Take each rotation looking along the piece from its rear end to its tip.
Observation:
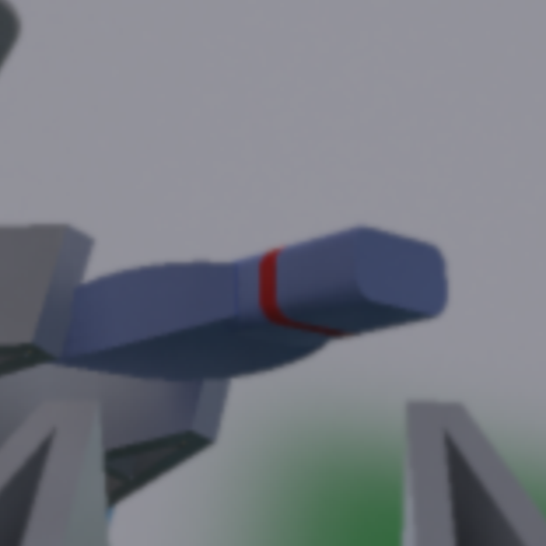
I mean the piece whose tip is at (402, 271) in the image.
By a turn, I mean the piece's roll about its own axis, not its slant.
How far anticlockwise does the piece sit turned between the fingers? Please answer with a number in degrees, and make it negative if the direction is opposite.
-17
